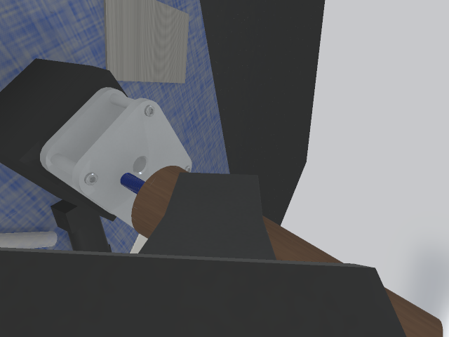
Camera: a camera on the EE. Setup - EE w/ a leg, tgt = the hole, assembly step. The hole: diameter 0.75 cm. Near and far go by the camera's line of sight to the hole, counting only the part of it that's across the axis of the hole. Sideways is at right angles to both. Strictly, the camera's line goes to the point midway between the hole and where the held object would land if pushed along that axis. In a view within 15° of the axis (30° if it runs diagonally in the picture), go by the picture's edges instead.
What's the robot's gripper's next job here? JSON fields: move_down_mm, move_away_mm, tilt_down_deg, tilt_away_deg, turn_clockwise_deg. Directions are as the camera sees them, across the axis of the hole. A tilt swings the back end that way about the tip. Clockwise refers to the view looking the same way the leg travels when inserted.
{"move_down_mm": -8.0, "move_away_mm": 6.1, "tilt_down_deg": -2, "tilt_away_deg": 2, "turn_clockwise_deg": 0}
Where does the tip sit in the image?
(125, 179)
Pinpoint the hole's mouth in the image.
(140, 165)
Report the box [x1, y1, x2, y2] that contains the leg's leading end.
[119, 172, 131, 185]
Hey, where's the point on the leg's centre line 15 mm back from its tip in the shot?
(150, 193)
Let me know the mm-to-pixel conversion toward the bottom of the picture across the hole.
2.3
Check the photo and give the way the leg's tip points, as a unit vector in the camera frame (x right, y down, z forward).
[-0.81, -0.36, 0.47]
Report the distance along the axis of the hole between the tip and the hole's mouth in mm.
2.1 mm
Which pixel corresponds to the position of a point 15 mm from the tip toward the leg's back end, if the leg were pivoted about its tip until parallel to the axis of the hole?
(151, 192)
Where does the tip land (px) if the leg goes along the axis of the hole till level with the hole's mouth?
(122, 177)
